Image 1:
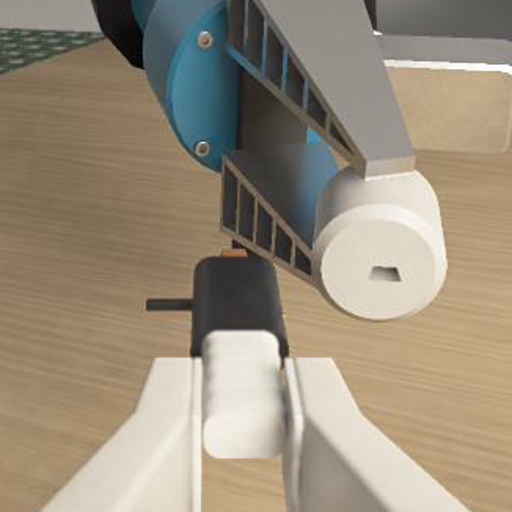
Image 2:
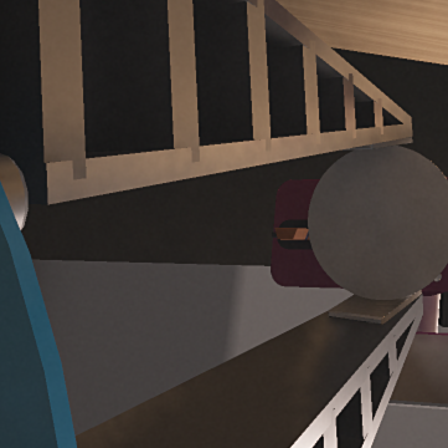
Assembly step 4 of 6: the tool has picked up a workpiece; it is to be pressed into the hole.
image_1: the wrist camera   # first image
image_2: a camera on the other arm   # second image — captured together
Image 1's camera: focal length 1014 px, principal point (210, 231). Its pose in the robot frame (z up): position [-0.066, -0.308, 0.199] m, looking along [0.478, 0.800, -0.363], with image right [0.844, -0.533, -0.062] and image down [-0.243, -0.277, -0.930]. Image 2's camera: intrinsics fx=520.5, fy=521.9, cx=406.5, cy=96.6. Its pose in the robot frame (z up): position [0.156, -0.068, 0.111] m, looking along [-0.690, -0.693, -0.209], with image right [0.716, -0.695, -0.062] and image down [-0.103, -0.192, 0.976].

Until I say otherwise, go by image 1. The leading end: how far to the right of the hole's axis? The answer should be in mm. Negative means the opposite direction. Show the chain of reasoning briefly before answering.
Leading end at (233, 255), hole at (384, 274)
Gap along the axis ≈ 9.7 mm
Pushed straight in, it lands at (238, 234)
Its miss has a component of 149.1 px to the left
Scale that way ≈ 4.74 px/mm
Offset = 149.1 / 4.74 = 31.5 mm
So: -31.5
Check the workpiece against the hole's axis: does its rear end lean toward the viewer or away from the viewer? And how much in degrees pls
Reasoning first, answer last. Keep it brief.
If it were straight, the workpiece would be seen about 28° from end-on
It's seen about 20° from end-on
Its rear end leans 28 - 20 = 8° toward the viewer, so its leading end points away from the viewer
So: Toward, 8°
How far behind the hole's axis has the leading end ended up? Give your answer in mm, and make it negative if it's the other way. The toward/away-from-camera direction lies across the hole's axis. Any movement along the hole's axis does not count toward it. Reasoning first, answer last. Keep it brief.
Leading end at (233, 255), hole at (384, 274)
Gap along the axis ≈ 9.7 mm
Pushed straight in, it lands at (238, 234)
Its miss has a component of 24.1 px toward the viewer
Scale that way ≈ 4.2 px/mm
Offset = 24.1 / 4.2 = 5.7 mm
So: -5.7
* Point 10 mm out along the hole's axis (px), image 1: (385, 297)
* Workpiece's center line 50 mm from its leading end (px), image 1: (240, 363)
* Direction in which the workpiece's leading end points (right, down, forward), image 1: [0.00, -0.32, 0.95]
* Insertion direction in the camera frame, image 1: [0.14, -0.44, 0.89]
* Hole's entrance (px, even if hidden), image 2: (401, 206)
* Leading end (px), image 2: (285, 233)
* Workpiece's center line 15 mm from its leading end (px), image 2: (307, 234)
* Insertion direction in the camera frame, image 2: [-0.07, -0.14, -0.99]
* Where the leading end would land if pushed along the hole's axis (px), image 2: (273, 238)
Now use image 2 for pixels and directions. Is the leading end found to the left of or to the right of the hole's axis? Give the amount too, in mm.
Left, 31.0 mm
